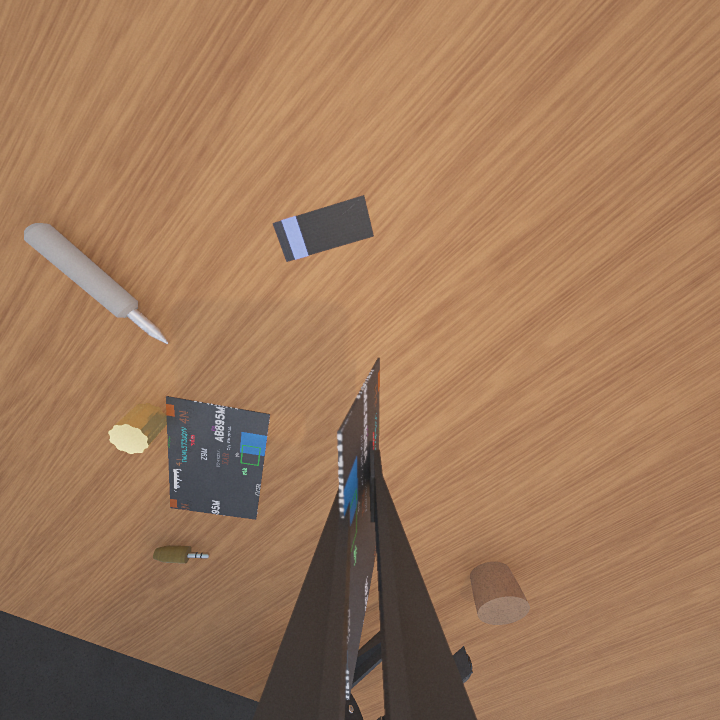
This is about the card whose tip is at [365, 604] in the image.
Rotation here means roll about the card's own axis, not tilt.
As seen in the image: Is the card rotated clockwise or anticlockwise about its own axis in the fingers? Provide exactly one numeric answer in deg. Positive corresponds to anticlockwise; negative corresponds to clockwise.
-12
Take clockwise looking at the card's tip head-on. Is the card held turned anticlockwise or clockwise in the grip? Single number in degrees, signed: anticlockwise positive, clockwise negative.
+12
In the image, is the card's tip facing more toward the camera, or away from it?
away
